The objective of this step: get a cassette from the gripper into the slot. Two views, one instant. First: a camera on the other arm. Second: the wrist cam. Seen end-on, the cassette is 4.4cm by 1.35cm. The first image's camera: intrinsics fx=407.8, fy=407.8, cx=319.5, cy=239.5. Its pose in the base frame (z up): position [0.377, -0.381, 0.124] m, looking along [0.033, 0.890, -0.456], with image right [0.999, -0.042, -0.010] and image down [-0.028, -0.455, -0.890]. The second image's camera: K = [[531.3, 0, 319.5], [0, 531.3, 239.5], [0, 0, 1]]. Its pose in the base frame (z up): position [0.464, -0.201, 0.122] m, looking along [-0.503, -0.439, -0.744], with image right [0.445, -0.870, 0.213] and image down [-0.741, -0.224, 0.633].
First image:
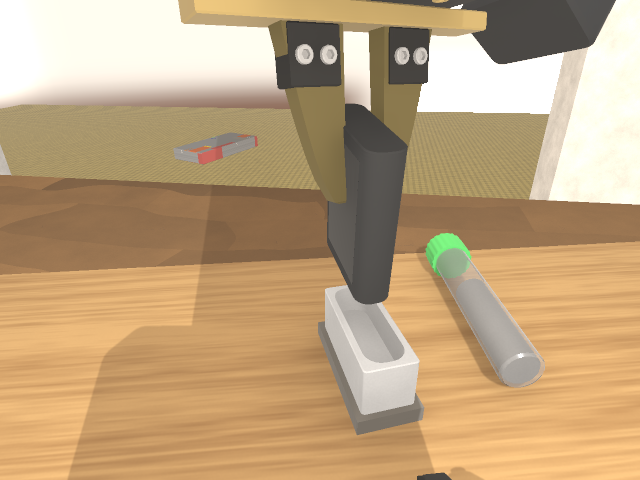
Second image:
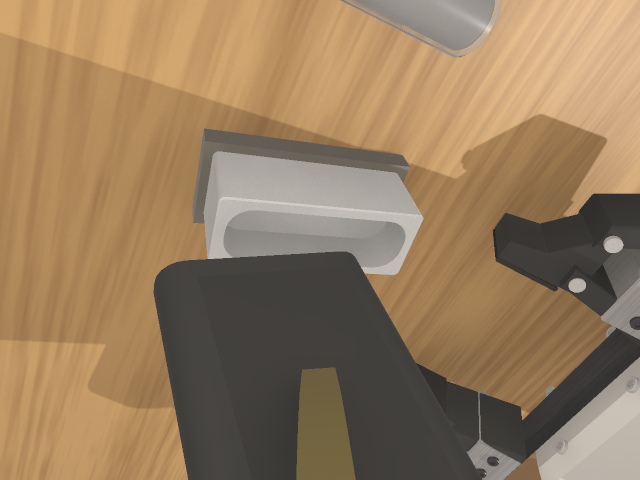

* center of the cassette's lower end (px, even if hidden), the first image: [355, 266]
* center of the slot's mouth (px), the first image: [366, 320]
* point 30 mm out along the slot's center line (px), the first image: [370, 251]
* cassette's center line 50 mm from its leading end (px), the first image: [362, 148]
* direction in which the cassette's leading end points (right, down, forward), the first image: [0.00, 0.81, 0.59]
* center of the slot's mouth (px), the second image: [318, 241]
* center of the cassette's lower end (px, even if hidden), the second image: [261, 277]
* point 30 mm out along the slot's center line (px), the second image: [350, 336]
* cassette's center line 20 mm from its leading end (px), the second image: [290, 353]
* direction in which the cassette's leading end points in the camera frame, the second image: [-0.34, -0.66, 0.67]
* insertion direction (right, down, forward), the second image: [-0.21, -0.63, 0.74]
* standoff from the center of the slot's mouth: 14 mm
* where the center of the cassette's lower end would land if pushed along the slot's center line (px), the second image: [253, 234]
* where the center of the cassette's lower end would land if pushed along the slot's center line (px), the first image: [354, 296]
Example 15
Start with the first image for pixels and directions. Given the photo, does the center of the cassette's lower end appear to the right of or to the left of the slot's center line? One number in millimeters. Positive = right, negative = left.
-5
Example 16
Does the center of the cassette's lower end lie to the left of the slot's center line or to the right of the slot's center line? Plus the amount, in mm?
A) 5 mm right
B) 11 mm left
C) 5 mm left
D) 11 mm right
C
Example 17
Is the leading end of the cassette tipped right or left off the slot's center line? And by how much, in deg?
left, 1 degree
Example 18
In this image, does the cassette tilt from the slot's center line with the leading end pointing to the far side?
yes
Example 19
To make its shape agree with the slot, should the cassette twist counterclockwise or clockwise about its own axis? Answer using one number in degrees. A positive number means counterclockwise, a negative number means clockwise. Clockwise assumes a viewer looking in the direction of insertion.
-1
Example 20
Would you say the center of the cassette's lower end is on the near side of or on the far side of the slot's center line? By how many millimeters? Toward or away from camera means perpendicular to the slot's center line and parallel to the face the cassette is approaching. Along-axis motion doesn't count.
far side, 15 mm
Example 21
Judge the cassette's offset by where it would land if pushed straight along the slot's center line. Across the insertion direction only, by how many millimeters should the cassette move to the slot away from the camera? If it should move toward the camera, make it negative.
-15 mm
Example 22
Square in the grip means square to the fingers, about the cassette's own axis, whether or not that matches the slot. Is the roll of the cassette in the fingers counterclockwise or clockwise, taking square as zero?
clockwise
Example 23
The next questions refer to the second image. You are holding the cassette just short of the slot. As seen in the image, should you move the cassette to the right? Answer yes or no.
Yes
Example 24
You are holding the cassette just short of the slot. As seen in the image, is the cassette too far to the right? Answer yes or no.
No
